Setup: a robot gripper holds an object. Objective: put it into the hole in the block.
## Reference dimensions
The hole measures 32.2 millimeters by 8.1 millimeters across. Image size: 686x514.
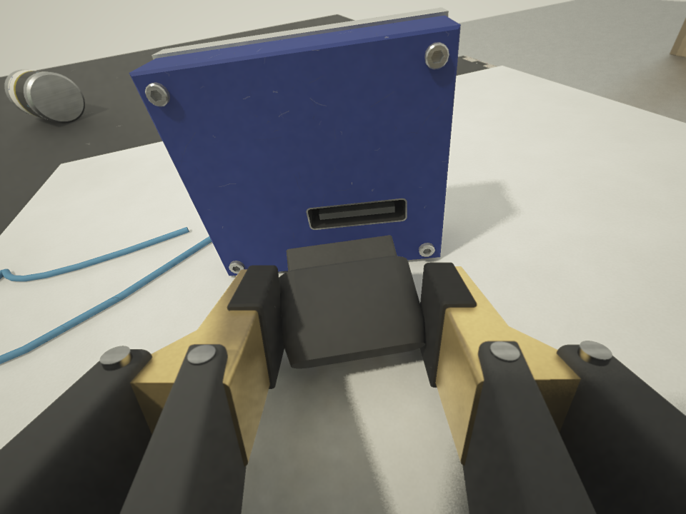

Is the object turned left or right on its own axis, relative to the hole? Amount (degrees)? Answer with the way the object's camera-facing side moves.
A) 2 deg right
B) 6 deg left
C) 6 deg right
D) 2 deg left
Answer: C
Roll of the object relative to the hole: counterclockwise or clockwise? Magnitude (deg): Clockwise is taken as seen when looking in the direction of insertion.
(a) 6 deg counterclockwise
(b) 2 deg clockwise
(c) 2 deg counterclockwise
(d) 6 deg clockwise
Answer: d
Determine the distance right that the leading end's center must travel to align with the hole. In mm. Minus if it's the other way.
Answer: +5.7
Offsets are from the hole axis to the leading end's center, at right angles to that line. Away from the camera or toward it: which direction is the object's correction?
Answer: Toward the camera.
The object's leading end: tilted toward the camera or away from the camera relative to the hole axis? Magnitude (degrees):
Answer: toward, 20 deg
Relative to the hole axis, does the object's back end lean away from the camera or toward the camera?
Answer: away
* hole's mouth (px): [356, 214]
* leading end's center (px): [339, 247]
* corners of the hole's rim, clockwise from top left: [307, 209], [405, 199], [405, 219], [311, 228]
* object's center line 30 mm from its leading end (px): [357, 345]
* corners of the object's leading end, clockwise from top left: [285, 248], [392, 234], [389, 247], [289, 261]
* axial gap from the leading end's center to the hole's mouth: 15.0 mm
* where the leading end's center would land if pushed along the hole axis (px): [340, 219]
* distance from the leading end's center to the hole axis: 6.0 mm
